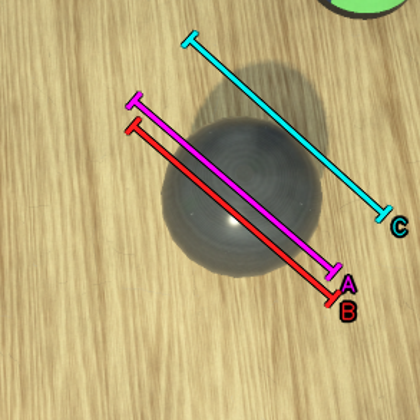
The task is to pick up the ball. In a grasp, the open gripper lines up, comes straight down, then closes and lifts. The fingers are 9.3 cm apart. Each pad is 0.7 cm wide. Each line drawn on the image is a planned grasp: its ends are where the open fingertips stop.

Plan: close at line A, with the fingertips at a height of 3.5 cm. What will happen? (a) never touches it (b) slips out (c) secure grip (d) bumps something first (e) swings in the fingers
c
